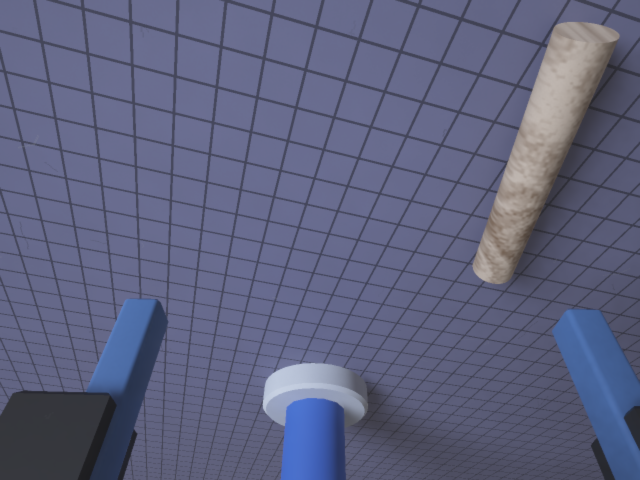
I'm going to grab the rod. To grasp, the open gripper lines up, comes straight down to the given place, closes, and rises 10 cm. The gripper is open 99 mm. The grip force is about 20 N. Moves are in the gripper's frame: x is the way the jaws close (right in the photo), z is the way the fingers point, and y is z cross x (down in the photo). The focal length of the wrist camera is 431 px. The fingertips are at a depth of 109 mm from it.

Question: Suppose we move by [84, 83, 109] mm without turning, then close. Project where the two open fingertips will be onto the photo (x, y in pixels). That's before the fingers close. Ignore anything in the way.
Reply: [401, 245] and [576, 249]

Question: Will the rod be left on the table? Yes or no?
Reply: No
